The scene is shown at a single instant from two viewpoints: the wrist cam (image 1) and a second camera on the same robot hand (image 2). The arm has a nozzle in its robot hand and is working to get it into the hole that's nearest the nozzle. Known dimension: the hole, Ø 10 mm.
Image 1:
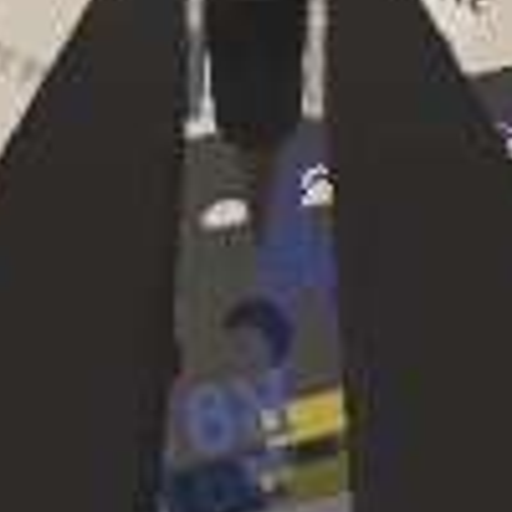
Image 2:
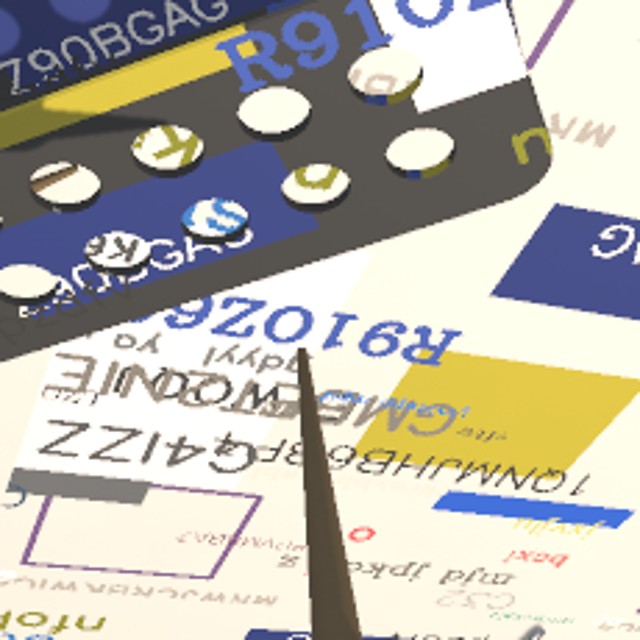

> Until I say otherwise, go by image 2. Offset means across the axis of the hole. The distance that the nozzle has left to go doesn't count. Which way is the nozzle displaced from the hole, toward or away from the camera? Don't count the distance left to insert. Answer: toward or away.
away
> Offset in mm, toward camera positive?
-1 mm
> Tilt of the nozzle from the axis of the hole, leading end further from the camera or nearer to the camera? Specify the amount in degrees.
0°
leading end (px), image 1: (258, 246)
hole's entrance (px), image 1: (256, 334)
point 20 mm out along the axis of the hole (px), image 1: (256, 293)
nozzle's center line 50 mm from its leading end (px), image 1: (256, 93)
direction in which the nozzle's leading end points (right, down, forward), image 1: [0.00, 0.53, 0.85]
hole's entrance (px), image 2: (274, 115)
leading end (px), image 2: (301, 350)
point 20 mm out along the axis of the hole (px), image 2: (288, 235)
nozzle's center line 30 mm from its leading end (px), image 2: (327, 561)
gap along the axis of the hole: 37 mm
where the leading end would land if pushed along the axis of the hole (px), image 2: (274, 121)
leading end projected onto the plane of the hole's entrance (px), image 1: (257, 326)
